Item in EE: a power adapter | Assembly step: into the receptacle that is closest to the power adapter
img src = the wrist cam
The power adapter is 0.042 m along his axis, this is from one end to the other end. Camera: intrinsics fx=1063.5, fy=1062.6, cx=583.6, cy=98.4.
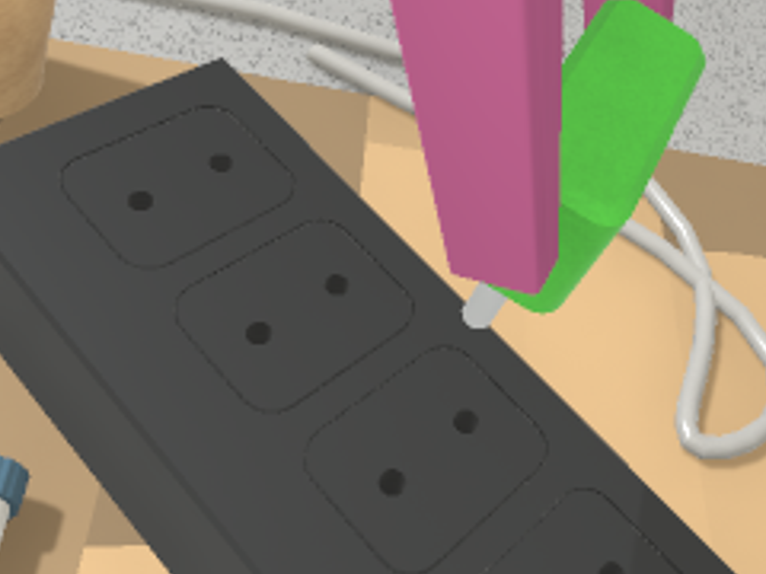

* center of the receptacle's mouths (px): (430,451)
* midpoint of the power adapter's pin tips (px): (504,268)
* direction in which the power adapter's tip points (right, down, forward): [-0.39, 0.61, 0.69]
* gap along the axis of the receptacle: 61 mm
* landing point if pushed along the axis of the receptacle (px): (414,464)
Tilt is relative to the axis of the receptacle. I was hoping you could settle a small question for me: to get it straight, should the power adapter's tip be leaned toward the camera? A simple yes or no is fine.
Yes
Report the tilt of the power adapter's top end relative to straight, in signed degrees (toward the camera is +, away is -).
+3°
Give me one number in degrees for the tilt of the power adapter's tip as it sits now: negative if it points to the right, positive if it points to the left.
+5°
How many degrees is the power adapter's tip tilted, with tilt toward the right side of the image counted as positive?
-5°
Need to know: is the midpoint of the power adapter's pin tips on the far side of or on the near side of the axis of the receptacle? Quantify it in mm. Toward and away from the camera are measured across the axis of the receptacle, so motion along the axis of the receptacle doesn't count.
4 mm to the near side
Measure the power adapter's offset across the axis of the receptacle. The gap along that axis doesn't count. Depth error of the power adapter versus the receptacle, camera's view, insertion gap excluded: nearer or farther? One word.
nearer
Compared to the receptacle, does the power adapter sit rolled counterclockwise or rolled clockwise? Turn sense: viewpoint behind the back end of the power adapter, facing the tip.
counterclockwise
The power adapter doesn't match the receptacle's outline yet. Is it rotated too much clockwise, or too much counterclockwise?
It's rotated too much counterclockwise.
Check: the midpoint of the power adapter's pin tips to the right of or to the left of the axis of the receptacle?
left
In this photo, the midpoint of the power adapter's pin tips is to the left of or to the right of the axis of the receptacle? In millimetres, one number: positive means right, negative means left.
-2
